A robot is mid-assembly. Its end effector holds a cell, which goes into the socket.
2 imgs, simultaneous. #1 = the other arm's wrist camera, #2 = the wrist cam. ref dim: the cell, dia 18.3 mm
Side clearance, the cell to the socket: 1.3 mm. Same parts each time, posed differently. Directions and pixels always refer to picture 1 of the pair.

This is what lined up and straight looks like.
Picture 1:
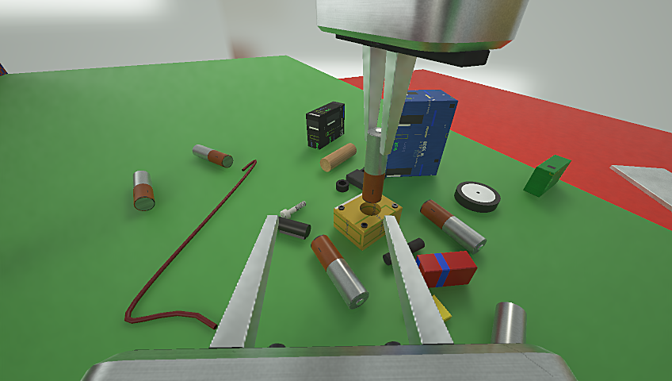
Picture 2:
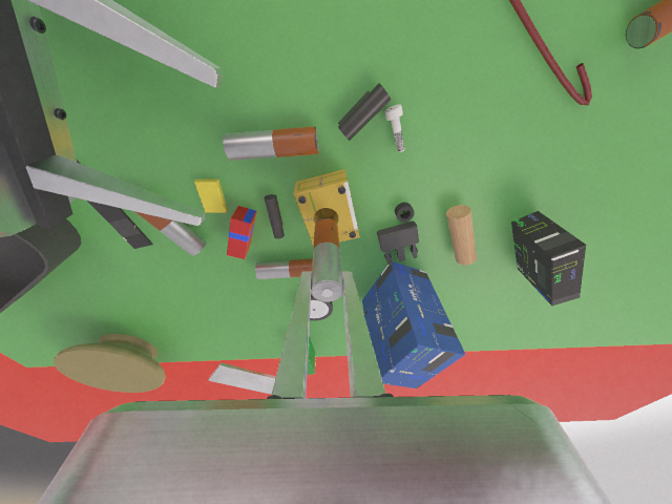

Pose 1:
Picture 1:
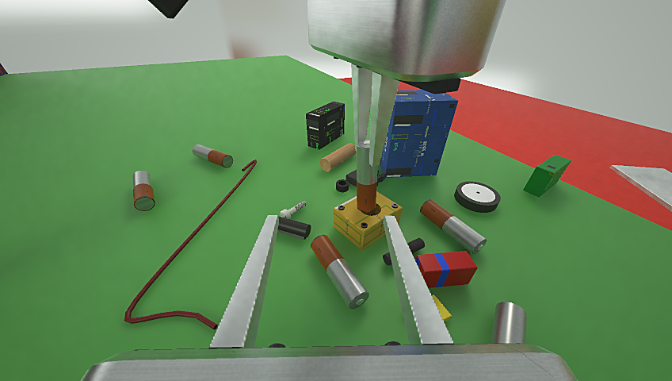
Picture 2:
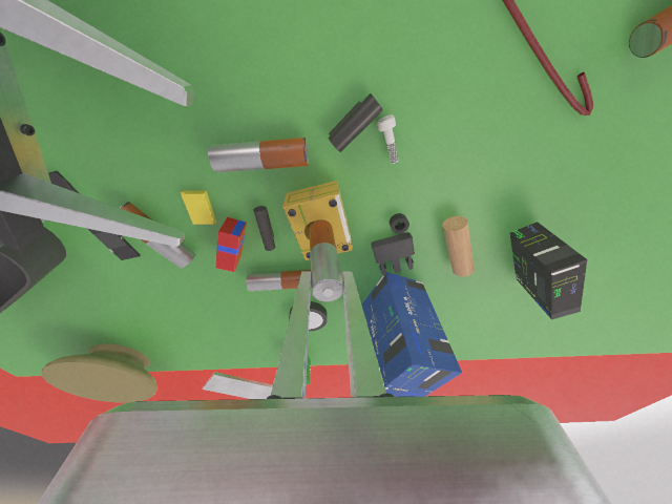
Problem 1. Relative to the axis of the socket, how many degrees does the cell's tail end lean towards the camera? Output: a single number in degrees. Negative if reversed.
-3
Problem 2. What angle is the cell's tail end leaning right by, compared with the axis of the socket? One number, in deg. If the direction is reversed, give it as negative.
-4
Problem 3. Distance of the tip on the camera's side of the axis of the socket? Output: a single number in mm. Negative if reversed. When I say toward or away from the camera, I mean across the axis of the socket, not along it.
-1
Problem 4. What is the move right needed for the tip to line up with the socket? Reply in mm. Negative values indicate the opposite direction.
4
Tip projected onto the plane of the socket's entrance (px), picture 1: (366, 207)
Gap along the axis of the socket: 1 mm

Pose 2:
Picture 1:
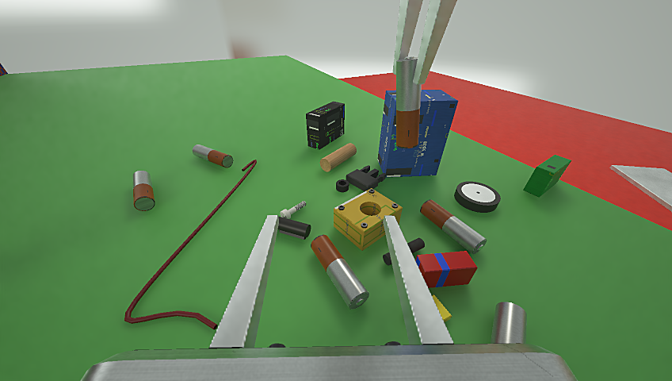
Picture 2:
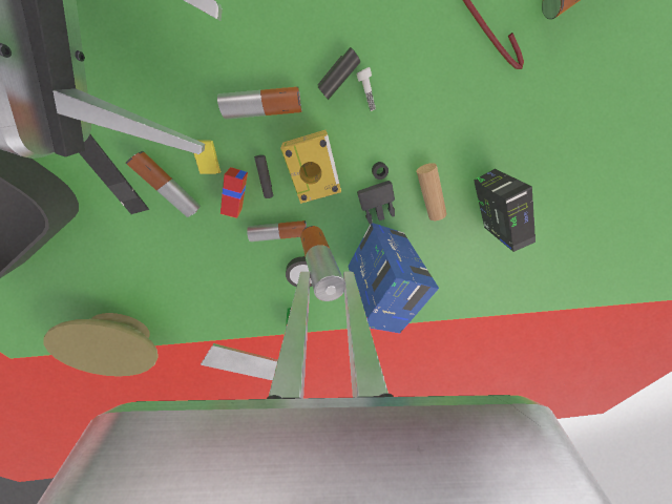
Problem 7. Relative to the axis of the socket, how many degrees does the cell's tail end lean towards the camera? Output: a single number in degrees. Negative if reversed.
-4
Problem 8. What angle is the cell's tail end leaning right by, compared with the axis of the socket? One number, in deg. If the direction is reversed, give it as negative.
-9
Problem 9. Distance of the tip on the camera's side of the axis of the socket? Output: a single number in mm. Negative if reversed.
-18
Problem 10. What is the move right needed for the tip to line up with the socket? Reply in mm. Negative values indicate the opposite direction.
-24
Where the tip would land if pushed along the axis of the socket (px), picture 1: (396, 201)
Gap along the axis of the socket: 62 mm

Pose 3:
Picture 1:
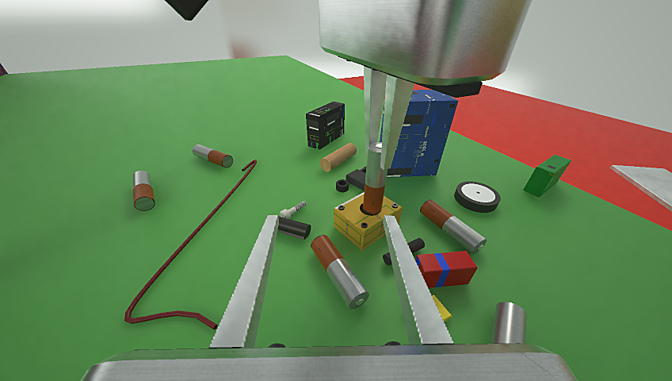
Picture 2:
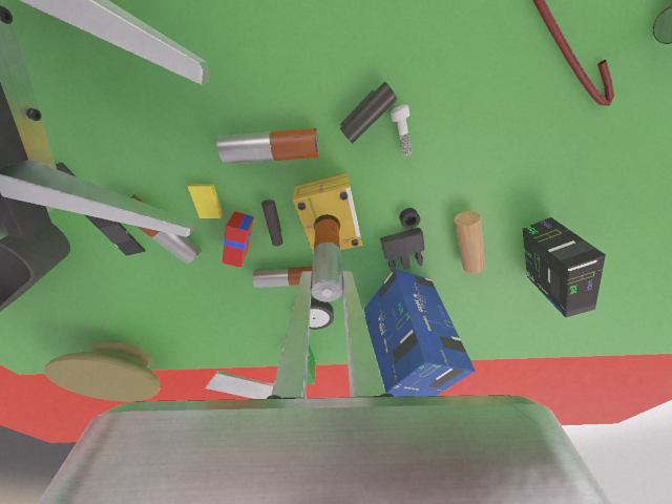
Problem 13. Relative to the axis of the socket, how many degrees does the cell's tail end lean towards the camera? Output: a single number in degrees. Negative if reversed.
0
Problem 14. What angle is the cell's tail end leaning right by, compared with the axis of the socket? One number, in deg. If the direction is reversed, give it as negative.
0
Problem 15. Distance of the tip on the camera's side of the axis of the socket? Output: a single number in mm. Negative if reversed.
-1
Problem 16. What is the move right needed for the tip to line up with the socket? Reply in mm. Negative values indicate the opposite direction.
-2
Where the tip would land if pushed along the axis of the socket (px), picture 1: (372, 207)
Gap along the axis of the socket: 0 mm

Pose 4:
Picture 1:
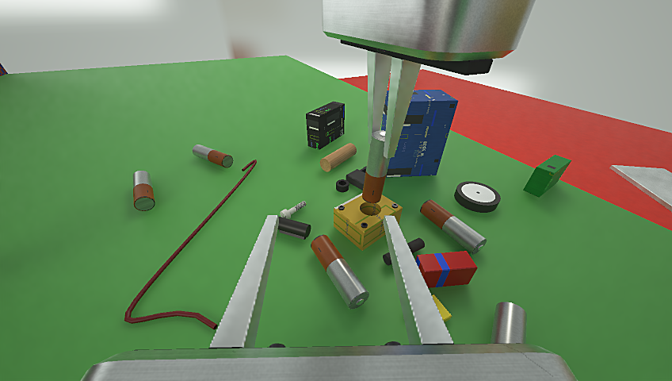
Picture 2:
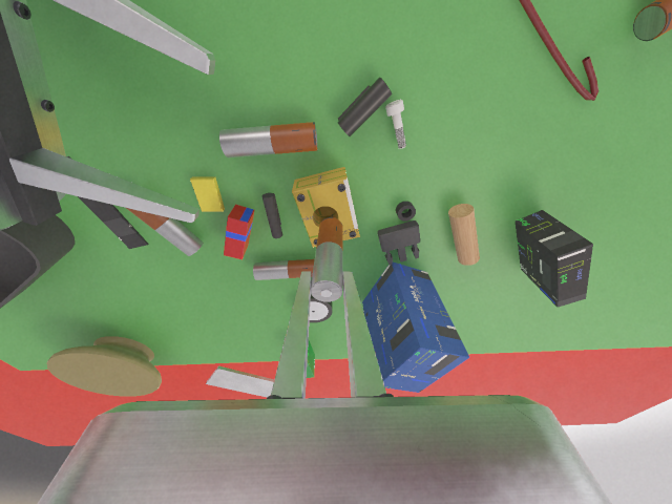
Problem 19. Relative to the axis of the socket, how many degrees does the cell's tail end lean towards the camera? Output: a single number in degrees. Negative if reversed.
2
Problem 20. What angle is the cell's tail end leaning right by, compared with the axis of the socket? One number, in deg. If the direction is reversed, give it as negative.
3
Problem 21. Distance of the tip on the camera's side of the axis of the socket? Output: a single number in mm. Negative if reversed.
-5
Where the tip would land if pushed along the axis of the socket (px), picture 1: (370, 205)
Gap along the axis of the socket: 10 mm

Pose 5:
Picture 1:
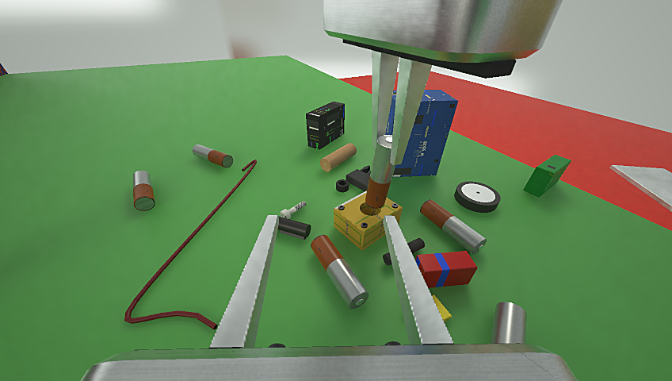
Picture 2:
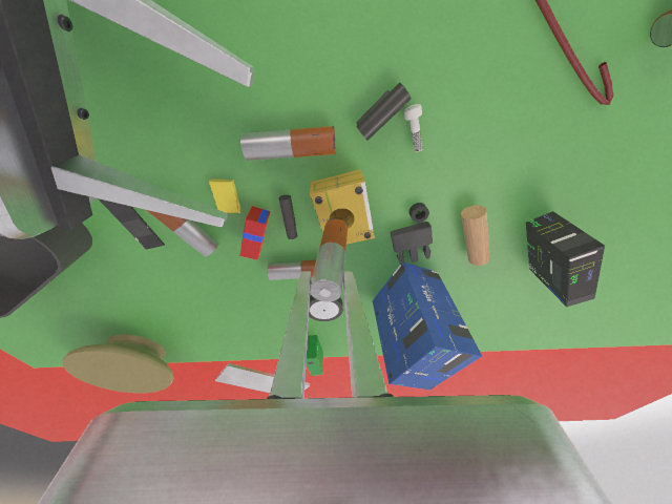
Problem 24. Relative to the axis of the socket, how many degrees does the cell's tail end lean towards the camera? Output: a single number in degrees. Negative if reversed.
6
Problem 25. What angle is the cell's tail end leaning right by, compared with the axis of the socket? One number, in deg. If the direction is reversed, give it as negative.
5
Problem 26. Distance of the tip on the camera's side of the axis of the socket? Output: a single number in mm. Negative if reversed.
4
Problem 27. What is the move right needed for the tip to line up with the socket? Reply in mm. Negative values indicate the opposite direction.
-3
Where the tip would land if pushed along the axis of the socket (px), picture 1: (373, 211)
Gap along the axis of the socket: 12 mm
